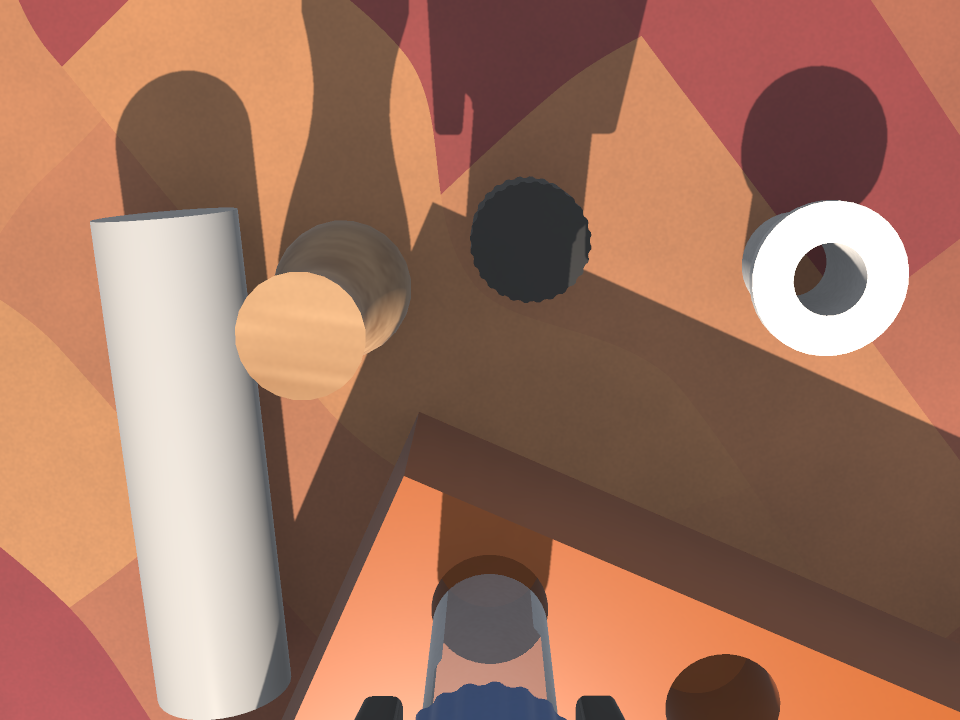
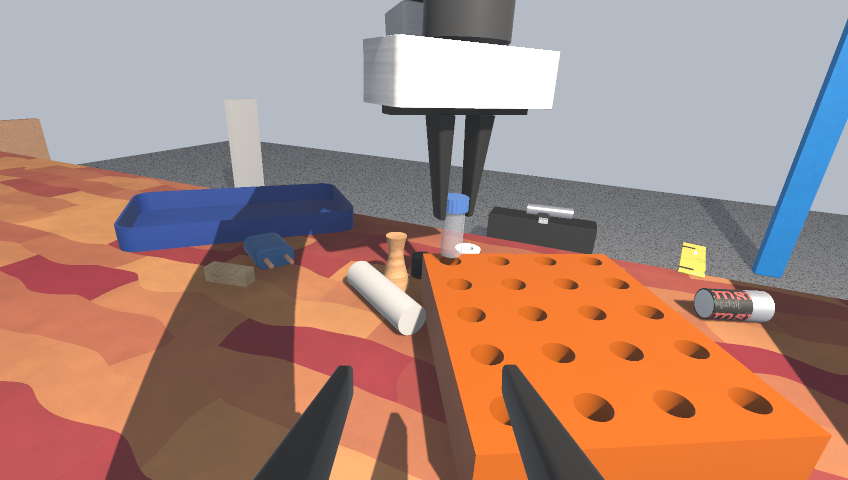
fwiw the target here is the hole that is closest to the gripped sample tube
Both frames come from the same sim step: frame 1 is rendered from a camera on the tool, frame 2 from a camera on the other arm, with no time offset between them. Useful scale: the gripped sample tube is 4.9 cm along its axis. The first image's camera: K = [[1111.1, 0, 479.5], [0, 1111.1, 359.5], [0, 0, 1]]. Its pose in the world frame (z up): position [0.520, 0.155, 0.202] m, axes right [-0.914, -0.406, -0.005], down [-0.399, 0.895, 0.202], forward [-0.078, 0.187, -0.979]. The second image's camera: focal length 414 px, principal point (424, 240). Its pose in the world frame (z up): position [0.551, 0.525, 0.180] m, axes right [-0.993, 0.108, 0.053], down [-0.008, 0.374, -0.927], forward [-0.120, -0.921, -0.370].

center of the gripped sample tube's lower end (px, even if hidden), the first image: (489, 625)
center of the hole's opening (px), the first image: (489, 609)
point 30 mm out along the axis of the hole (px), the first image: (490, 707)
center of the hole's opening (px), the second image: (450, 260)
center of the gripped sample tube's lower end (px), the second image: (450, 254)
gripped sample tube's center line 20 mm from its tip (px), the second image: (452, 231)
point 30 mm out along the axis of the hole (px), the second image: (453, 226)
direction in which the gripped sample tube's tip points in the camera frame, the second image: [-0.05, 0.93, 0.37]
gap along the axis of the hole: 5.5 mm
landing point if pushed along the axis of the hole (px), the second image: (450, 260)
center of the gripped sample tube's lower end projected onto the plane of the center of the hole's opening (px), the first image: (489, 609)
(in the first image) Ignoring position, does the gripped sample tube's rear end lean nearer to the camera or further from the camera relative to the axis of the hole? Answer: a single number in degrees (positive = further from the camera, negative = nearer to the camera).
0.0
